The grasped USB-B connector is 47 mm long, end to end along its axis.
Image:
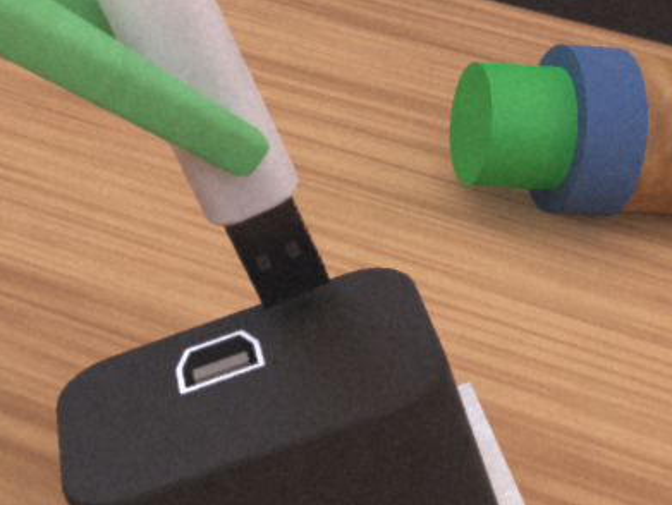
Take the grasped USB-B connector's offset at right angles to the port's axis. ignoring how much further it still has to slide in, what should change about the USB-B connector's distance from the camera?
make it closer
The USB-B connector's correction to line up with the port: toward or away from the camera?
Toward
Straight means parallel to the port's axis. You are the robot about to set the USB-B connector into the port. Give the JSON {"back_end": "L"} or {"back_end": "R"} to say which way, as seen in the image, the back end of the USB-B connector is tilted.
{"back_end": "L"}
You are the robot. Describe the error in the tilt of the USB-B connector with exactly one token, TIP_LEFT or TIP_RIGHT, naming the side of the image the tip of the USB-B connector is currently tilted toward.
TIP_RIGHT
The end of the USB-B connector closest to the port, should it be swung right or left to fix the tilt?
It should be swung left.
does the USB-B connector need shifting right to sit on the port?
no
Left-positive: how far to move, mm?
11.0 mm
